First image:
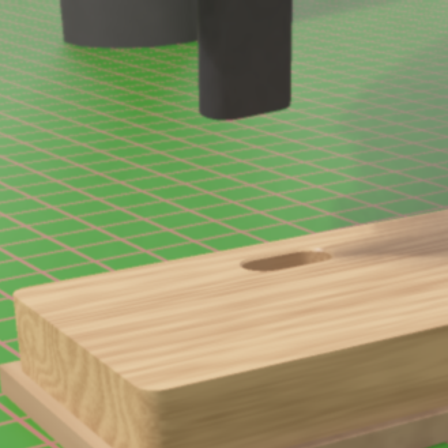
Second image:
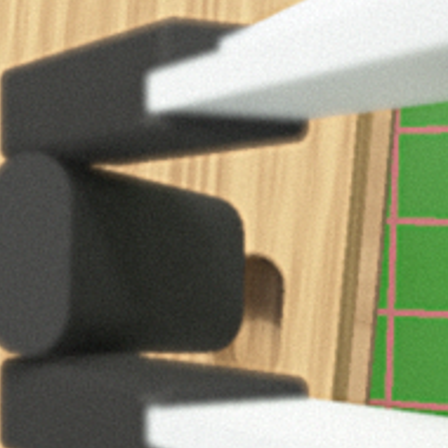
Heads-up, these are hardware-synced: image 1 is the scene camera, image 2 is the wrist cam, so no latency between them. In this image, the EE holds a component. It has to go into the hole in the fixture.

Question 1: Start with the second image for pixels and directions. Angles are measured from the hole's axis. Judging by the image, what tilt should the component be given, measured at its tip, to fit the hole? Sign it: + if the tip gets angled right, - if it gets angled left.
-9°
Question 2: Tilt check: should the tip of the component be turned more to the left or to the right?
left
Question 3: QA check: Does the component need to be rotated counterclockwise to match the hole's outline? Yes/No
No
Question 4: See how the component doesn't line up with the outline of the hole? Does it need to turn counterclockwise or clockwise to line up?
clockwise
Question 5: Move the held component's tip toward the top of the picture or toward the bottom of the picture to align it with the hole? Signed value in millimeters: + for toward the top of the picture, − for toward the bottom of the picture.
-6.3
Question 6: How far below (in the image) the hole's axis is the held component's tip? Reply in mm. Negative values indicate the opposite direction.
-6.3
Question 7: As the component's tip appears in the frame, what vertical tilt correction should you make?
Tip tilted up
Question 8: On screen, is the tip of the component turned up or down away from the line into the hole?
down
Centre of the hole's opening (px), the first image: [287, 259]
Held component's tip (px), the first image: [245, 107]
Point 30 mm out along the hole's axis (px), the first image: [280, 105]
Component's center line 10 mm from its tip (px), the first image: [245, 55]
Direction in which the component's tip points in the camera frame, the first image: [-0.05, 0.86, 0.50]
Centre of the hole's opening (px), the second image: [247, 321]
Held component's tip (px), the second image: [207, 274]
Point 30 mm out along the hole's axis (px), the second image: [187, 327]
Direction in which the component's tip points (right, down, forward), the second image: [0.53, 0.06, 0.85]
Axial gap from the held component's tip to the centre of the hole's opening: 30.1 mm
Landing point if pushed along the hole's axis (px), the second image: [264, 276]
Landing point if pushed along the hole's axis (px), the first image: [253, 262]
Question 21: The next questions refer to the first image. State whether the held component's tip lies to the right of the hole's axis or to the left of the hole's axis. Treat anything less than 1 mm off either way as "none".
Left
